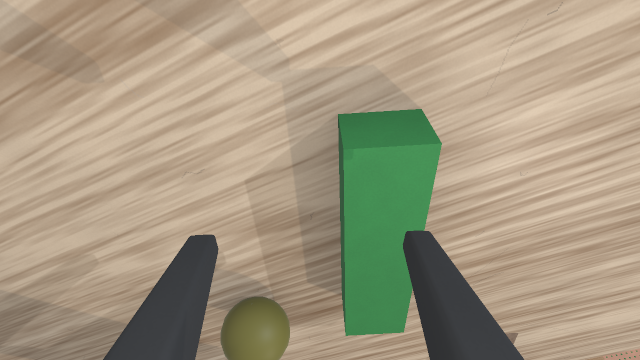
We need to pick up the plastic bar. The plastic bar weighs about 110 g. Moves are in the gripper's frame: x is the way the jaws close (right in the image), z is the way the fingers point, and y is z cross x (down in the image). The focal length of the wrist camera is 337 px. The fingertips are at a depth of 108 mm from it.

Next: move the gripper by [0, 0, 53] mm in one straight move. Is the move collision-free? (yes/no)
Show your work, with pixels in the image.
Path of the gripper's tip: [311, 240] to [309, 150]
Height above the table: 52 mm to -1 mm
After 26 mm, a finger hits the plastic bar at [389, 195].
Answer: no

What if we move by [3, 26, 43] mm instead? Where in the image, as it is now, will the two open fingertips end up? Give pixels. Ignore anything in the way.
[253, 209] and [381, 207]
